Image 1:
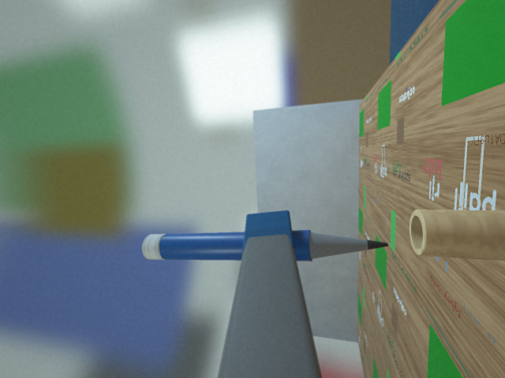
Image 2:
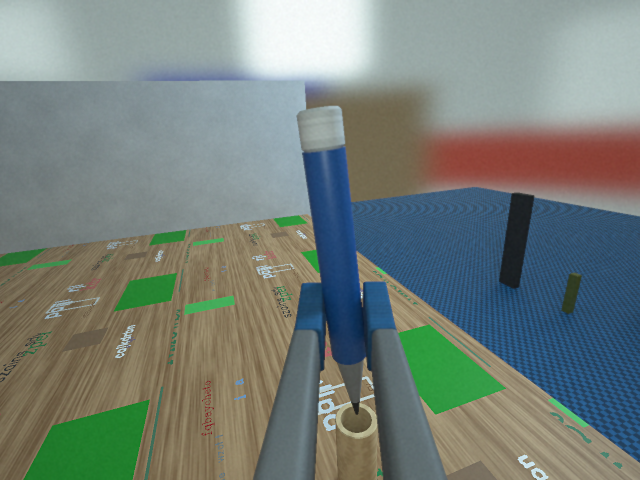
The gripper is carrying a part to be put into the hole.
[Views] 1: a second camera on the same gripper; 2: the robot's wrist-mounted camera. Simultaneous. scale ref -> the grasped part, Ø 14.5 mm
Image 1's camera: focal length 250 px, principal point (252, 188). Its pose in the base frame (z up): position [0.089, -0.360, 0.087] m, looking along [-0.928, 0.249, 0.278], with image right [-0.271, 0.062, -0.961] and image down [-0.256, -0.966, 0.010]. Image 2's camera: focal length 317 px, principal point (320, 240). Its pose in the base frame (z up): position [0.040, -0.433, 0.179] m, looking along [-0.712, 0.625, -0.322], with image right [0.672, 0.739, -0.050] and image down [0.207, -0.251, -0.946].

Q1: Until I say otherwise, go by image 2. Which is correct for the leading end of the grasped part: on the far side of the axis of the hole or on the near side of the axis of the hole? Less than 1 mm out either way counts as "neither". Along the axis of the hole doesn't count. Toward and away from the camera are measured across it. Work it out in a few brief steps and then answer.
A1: Image 2: leading end at (356, 413), hole at (356, 419)
Image 1: leading end at (387, 244), hole at (416, 232)
Let g be the gap along the axis, d the offset away from image 2's camera, and s the offset to the right in image 2
s ≈ 0.4 mm
In image 2 it looks 2.2 mm out along the axis: 0.67 g + 0.75 d = 2.2
In image 1 it looks 10.6 mm out along the axis: 0.96 g + 0.22 d - 0.19 s = 10.6
Solving: g = 13.1 mm, d = -8.8 mm
Answer: near side
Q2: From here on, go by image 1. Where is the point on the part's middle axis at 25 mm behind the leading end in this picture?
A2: (327, 245)
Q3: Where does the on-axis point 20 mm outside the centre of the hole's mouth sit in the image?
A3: (367, 230)
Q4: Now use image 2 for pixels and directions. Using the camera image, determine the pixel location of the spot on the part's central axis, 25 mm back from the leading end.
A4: (351, 367)
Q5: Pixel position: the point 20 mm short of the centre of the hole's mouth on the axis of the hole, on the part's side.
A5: (355, 385)
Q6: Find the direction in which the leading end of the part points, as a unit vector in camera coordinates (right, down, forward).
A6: [0.13, 0.94, 0.31]
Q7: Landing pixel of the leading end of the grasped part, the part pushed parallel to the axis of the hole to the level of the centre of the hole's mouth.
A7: (357, 435)
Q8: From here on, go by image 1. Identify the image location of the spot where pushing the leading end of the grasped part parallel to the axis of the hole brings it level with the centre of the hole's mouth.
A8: (423, 246)
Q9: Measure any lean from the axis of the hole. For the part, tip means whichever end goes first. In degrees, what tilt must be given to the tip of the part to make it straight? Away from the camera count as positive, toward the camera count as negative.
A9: +3°
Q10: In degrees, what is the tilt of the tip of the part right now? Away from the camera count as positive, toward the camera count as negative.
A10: -3°
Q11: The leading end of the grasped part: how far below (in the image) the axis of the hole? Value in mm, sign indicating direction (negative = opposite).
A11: 5.8
